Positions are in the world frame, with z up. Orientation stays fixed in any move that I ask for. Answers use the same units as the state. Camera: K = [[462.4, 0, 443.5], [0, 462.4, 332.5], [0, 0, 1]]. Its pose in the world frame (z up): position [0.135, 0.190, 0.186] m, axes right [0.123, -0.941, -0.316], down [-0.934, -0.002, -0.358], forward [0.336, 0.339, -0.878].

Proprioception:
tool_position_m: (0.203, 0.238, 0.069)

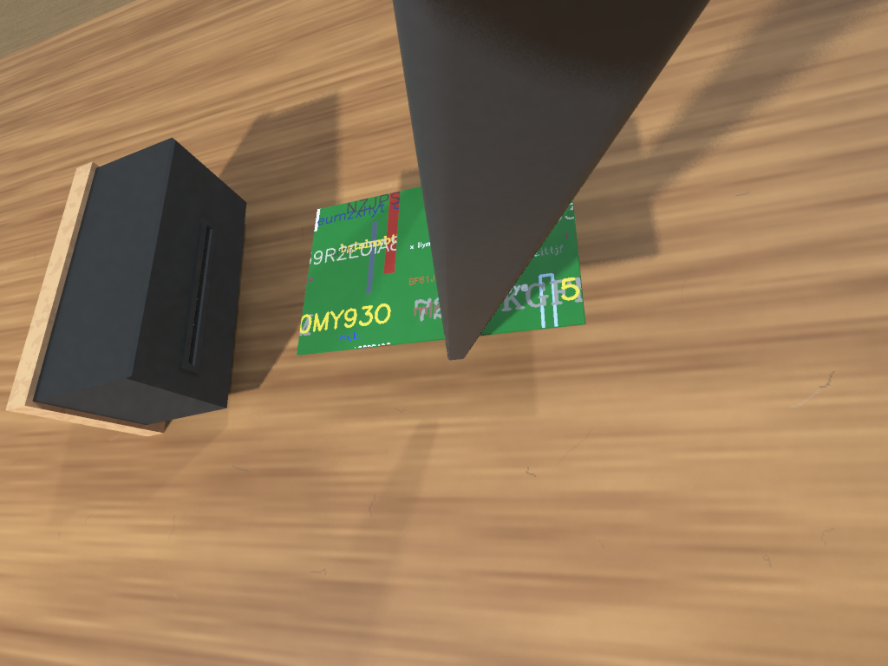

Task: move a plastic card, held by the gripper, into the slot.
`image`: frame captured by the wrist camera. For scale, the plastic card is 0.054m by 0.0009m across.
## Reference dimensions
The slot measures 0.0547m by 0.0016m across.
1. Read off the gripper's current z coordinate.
0.069
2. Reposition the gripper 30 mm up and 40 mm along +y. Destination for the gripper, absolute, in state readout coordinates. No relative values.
(0.203, 0.278, 0.099)
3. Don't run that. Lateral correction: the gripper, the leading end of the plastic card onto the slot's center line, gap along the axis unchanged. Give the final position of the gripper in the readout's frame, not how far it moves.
(0.208, 0.239, 0.072)
